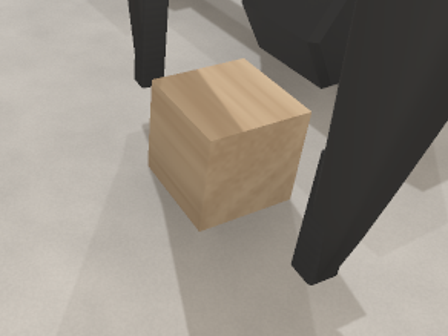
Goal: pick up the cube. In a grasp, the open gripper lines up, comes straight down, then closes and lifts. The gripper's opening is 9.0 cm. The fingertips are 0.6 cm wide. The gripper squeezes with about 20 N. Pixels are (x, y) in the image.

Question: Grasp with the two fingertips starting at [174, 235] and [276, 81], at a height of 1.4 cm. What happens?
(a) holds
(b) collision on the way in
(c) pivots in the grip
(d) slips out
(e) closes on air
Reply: a
